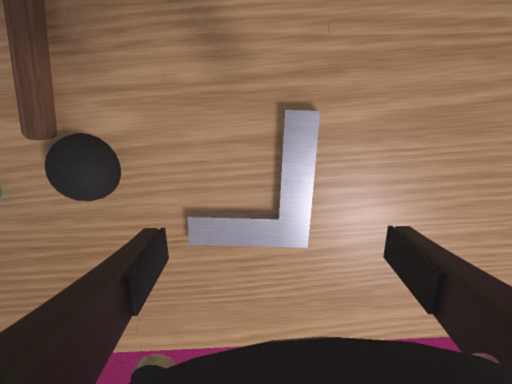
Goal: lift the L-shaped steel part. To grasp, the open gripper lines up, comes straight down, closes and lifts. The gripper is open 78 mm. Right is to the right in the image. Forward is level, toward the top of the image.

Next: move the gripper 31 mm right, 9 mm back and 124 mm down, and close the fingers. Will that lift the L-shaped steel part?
Yes.

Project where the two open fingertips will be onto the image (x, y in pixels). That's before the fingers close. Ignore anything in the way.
(255, 176) and (355, 175)

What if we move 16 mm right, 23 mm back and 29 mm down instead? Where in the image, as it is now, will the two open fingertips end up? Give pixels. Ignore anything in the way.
(223, 257) and (386, 256)

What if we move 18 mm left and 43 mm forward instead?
(95, 118) and (346, 115)

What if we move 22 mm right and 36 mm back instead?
(231, 322) and (428, 321)

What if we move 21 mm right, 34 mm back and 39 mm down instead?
(236, 264) and (384, 263)
